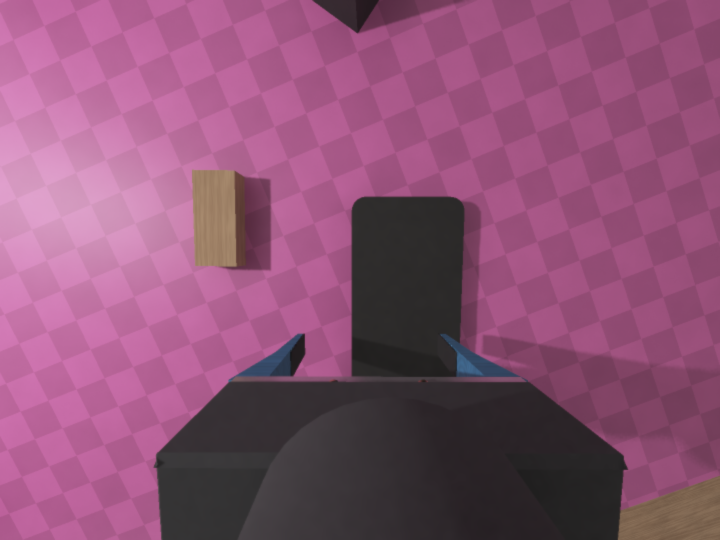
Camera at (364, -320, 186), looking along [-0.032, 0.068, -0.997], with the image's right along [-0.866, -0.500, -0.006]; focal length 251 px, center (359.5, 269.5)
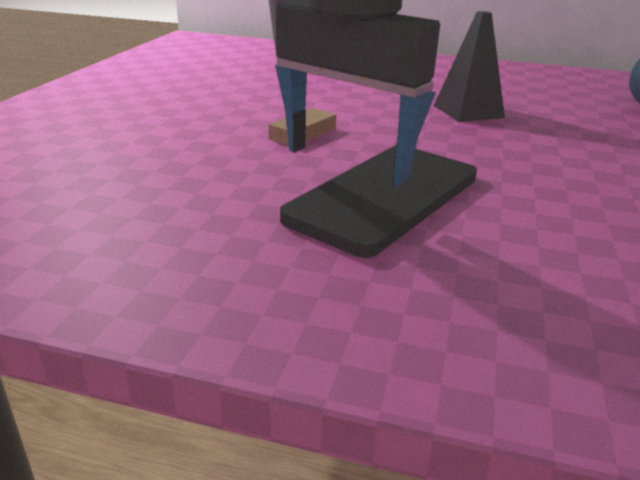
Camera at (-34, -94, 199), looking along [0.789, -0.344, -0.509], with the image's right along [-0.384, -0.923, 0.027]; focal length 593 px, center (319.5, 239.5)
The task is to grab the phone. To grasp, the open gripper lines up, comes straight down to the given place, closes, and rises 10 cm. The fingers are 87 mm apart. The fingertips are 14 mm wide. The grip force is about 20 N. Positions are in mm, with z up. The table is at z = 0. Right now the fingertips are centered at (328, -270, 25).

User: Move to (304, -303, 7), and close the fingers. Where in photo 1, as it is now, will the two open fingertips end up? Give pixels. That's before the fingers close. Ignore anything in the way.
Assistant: (361, 312) and (482, 312)

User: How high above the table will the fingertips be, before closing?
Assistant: 7 mm

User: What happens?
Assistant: A finger hits the phone on the way in.
